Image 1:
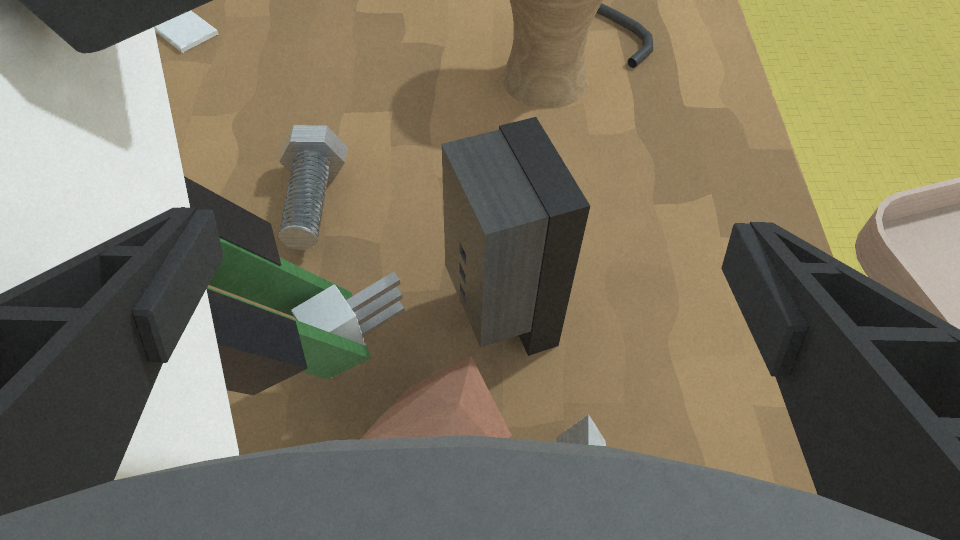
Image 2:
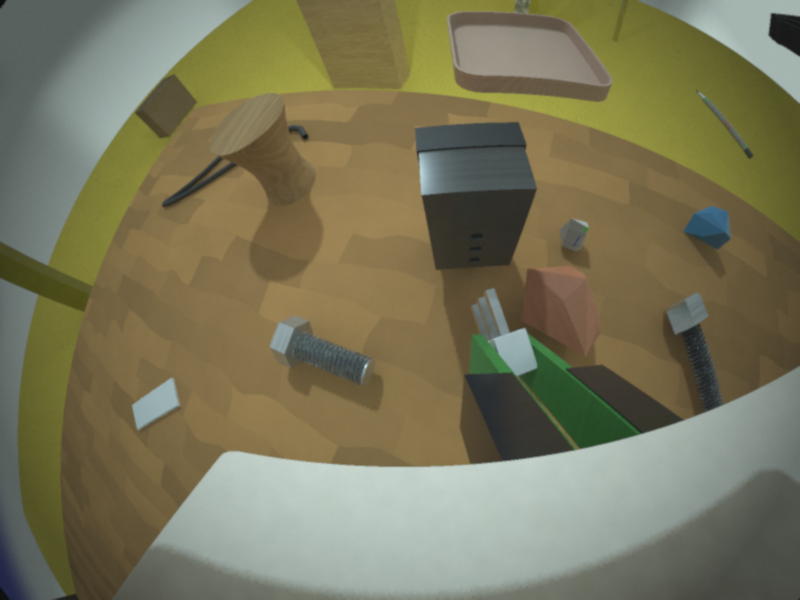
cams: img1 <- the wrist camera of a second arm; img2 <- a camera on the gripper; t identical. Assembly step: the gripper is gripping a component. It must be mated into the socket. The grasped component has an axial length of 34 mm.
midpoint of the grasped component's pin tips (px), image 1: [399, 292]
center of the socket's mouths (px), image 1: [462, 274]
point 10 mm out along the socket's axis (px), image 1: [435, 282]
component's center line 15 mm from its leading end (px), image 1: [361, 315]
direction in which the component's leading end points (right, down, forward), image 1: [0.81, -0.51, 0.28]
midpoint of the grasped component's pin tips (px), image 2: [481, 298]
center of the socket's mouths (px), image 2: [476, 249]
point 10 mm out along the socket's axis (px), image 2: [478, 270]
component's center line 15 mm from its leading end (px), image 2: [492, 331]
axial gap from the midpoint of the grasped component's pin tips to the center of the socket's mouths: 23.0 mm
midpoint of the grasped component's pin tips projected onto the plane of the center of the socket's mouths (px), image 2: [476, 249]
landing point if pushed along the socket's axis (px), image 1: [462, 274]
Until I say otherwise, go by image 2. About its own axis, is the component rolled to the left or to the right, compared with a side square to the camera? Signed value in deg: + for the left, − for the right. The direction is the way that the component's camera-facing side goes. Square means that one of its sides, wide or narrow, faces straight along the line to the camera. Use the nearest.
-18.4
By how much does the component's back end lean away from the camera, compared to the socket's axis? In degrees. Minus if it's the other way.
+6.8
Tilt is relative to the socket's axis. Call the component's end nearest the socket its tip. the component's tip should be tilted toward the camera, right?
no
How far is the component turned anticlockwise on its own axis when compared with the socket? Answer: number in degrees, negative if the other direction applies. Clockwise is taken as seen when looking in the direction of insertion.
-9.4
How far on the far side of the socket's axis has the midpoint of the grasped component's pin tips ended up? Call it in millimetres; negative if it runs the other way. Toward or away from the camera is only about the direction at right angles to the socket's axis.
0.0
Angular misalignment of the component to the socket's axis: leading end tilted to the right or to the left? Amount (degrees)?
14.1° left
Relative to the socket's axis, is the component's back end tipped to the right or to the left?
right
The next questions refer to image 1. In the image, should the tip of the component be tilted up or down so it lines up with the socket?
down
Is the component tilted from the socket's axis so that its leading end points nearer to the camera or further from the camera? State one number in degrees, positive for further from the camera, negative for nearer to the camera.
+3.9
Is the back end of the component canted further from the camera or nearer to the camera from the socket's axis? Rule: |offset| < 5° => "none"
none
